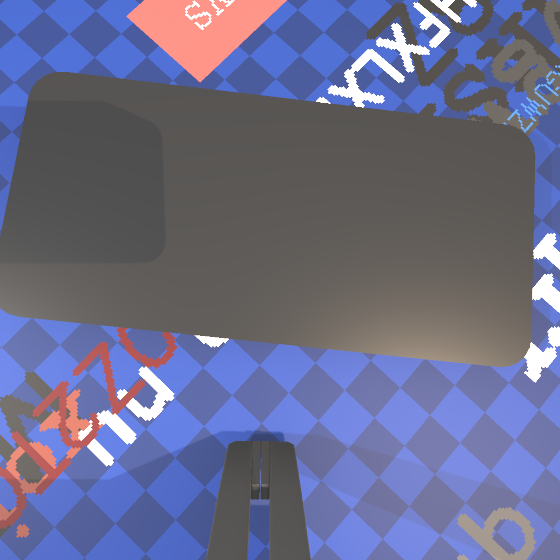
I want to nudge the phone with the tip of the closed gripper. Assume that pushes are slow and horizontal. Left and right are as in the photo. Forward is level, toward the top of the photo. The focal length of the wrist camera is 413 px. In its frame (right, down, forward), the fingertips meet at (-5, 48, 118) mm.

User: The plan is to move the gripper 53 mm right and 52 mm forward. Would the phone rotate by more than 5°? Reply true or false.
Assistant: true
